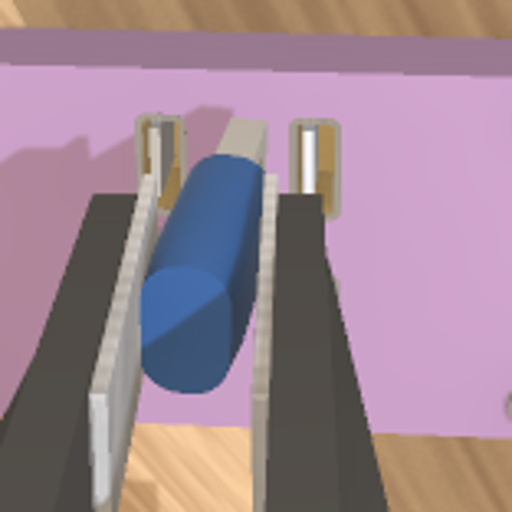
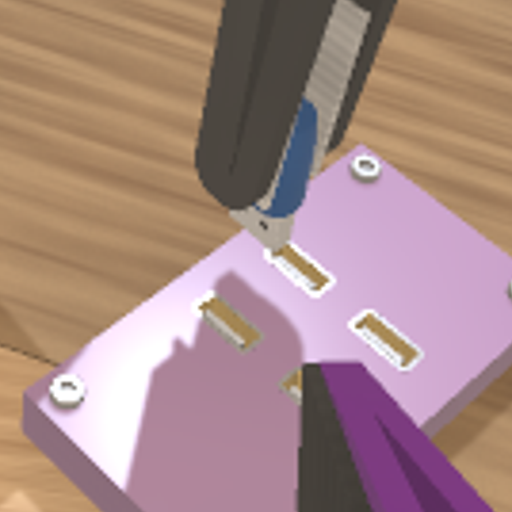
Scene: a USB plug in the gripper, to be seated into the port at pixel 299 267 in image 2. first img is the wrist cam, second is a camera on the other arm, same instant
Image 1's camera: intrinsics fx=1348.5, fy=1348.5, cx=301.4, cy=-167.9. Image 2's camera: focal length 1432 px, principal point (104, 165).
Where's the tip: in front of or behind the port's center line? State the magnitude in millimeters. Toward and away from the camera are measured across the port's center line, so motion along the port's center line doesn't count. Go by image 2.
In front, 3.1 mm
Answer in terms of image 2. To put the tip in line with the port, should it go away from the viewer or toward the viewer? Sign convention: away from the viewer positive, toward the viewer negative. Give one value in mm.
3.1
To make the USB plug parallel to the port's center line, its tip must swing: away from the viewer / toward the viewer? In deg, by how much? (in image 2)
Toward, 3°
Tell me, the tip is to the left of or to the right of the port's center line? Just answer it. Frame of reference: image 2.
Left
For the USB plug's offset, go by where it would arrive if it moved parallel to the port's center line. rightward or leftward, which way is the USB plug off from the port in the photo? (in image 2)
leftward
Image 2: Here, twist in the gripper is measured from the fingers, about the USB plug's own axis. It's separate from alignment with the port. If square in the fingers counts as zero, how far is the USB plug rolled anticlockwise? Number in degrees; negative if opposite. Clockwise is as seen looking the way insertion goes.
-2
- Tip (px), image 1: (247, 165)
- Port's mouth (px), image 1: (315, 169)
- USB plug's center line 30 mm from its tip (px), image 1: (195, 303)
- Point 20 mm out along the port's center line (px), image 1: (305, 250)
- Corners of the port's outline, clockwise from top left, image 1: (296, 124), (334, 125), (333, 214), (296, 213)
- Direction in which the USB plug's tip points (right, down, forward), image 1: [0.13, -0.21, 0.97]
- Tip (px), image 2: (259, 228)
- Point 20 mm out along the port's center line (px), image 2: (318, 200)
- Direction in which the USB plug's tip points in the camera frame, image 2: [-0.02, 0.62, 0.78]
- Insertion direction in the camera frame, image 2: [-0.07, 0.65, 0.75]
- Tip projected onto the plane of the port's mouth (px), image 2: (249, 266)
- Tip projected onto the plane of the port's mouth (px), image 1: (257, 122)
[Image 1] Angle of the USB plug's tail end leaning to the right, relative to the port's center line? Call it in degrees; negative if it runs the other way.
-4
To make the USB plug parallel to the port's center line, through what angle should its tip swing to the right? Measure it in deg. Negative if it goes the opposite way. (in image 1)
-4
